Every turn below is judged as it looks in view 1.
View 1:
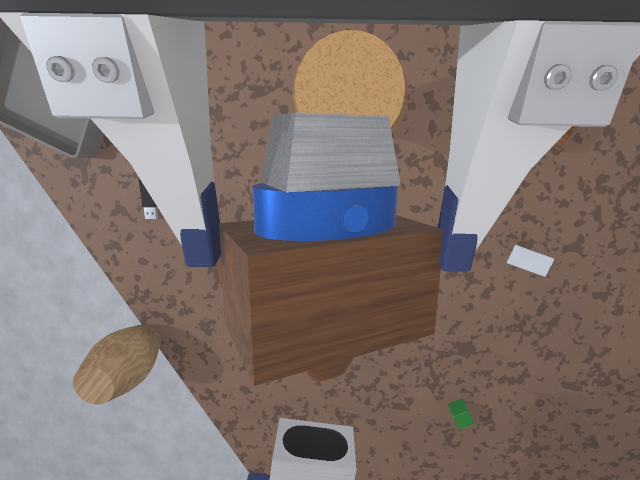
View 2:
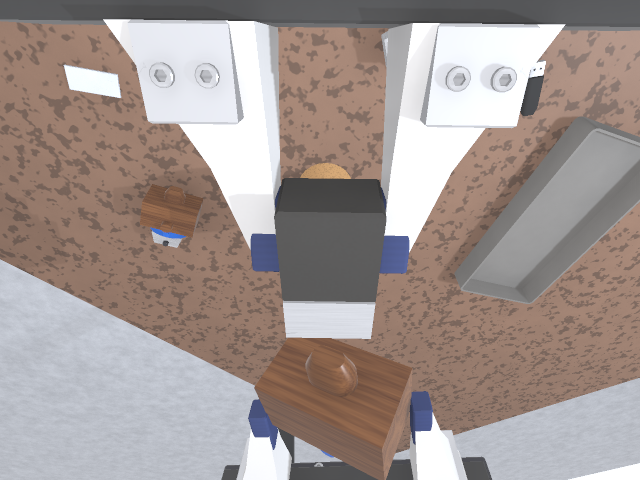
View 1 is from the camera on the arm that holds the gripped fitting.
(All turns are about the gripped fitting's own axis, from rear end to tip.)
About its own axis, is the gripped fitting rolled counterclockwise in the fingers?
Yes
